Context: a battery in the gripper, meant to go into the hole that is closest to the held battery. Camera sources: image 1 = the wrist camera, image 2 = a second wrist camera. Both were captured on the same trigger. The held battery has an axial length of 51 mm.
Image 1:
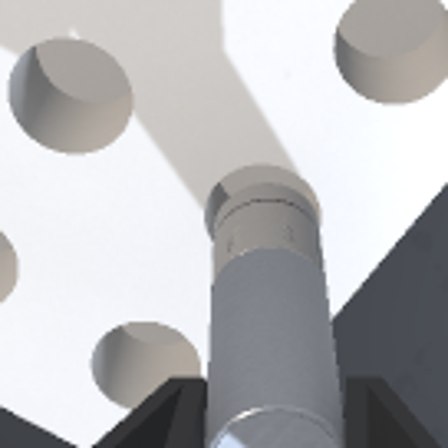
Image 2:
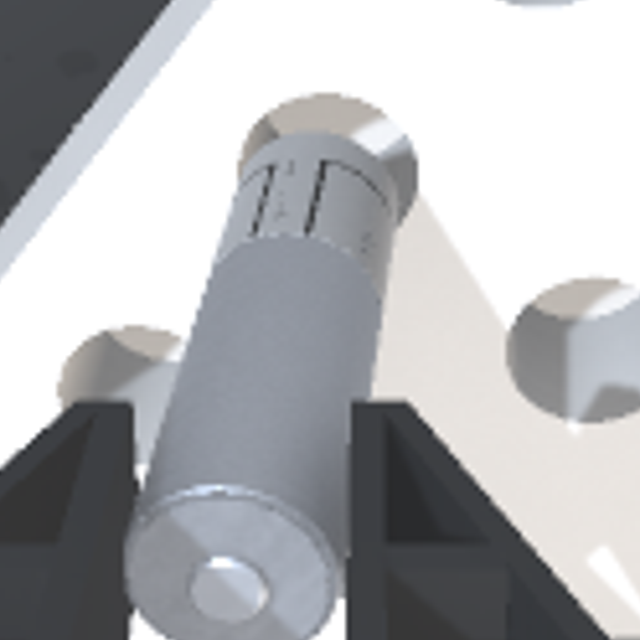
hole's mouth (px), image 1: (263, 217)
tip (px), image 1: (266, 229)
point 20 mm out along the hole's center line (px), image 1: (258, 292)
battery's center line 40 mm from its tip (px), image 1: (274, 406)
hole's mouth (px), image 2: (328, 175)
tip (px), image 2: (317, 201)
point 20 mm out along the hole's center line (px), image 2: (313, 293)
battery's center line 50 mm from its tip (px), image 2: (229, 580)
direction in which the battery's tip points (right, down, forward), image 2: [0.09, -0.46, 0.88]
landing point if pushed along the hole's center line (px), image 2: (320, 178)
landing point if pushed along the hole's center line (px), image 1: (267, 214)
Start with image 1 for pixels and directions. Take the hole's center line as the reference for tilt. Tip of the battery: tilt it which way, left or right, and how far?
3° to the right
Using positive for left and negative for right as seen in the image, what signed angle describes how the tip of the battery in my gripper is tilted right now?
3°
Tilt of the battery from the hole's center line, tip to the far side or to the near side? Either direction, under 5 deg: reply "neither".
neither
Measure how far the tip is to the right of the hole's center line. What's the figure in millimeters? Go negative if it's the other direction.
1
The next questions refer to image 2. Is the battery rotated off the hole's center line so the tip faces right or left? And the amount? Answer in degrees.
right, 3 deg
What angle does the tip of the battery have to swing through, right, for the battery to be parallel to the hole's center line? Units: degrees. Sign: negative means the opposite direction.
-3
